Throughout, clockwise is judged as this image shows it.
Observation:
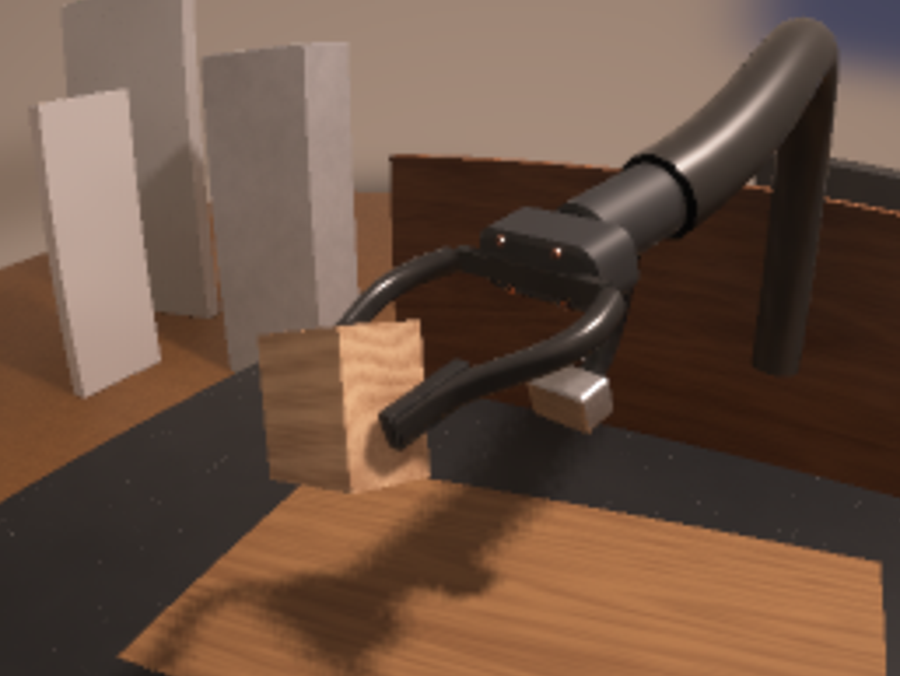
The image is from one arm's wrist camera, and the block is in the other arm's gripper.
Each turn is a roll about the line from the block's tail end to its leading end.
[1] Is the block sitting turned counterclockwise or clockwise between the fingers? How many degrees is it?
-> counterclockwise, 15°
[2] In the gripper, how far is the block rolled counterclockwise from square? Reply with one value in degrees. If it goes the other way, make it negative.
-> +15
